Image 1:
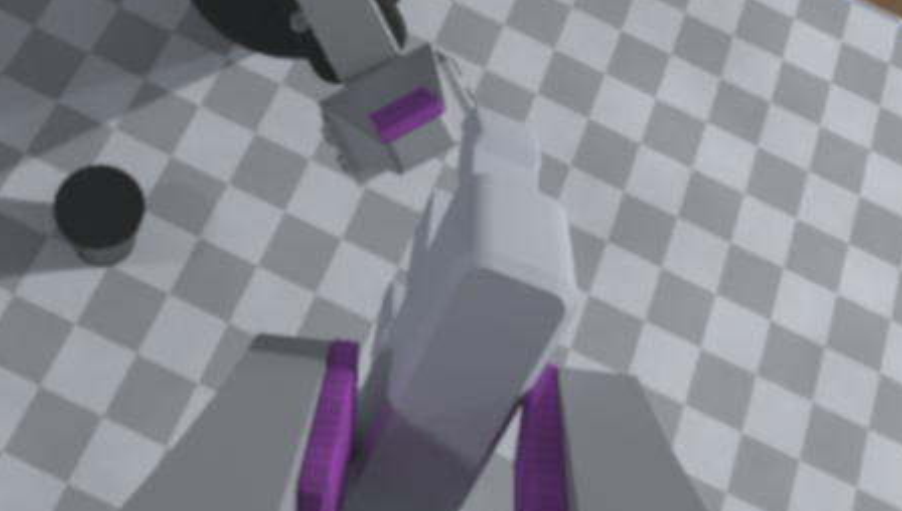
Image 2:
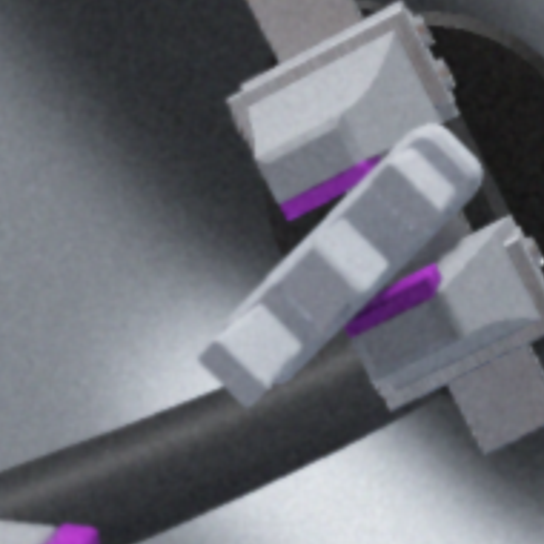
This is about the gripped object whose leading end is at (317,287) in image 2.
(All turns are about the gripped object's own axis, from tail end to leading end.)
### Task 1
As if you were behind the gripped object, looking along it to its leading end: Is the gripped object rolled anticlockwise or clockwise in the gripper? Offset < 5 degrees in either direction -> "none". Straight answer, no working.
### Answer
clockwise
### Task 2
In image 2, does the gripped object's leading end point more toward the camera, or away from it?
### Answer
toward
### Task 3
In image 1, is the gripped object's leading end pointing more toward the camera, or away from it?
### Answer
away
